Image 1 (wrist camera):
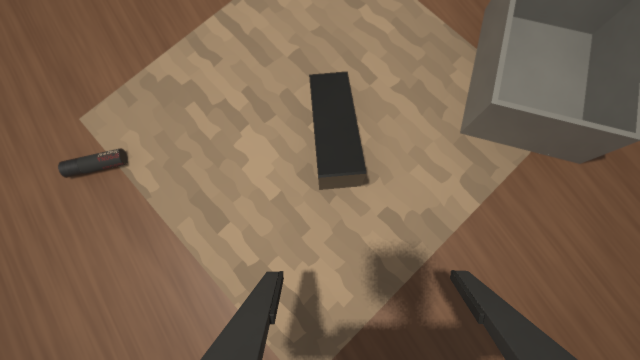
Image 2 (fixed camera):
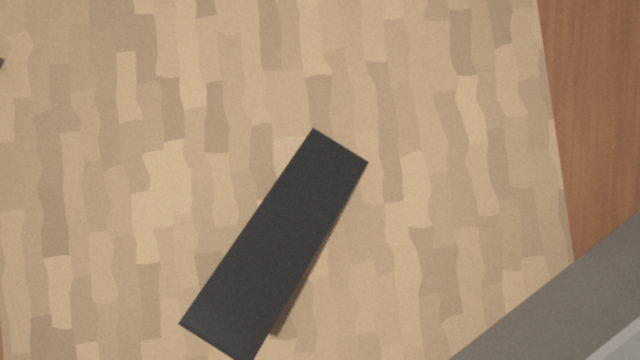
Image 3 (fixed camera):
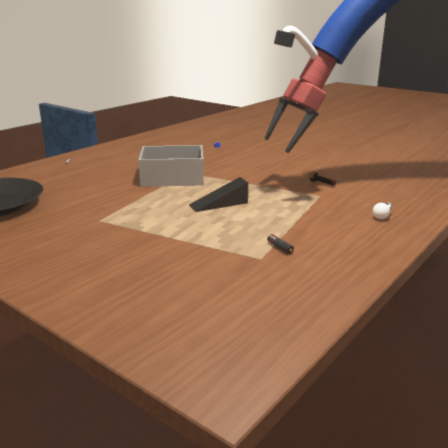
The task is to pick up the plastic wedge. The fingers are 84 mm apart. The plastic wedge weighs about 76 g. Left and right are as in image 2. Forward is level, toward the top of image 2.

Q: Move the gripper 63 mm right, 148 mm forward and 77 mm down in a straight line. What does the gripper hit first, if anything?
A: Nothing
